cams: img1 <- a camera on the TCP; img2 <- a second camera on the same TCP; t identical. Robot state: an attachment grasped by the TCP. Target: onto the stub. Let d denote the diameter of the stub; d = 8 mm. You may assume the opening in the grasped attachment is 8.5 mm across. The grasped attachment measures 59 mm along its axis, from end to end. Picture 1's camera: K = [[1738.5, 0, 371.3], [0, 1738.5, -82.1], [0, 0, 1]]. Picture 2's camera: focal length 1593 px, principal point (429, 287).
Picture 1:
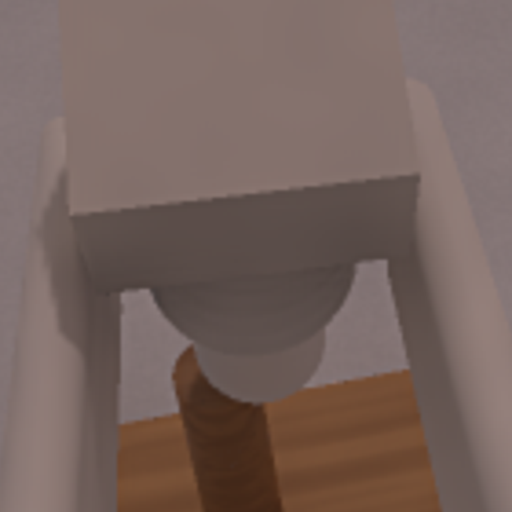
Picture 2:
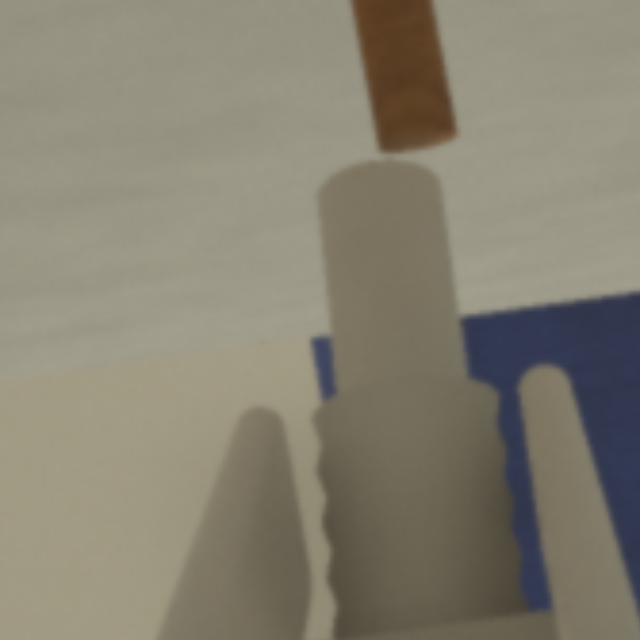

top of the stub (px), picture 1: (215, 372)
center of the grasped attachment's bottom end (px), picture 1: (260, 338)
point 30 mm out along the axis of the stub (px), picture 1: (171, 157)
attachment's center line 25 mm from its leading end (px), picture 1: (250, 242)
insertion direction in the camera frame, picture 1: [0.06, 0.76, 0.65]
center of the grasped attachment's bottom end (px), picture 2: (378, 189)
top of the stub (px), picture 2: (418, 142)
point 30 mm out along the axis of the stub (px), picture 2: (476, 448)
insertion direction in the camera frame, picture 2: [-0.18, -0.98, 0.10]
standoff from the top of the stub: 3.7 mm
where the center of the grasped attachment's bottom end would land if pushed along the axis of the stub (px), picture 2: (371, 152)
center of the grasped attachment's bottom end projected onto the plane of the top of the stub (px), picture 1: (264, 362)
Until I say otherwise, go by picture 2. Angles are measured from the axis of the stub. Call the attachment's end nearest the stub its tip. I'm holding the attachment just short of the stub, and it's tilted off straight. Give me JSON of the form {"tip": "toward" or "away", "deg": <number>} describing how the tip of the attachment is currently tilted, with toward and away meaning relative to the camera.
{"tip": "away", "deg": 19}
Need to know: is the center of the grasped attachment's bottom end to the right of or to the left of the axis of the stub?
left
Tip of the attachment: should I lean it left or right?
Left.
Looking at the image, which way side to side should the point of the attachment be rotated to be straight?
Left
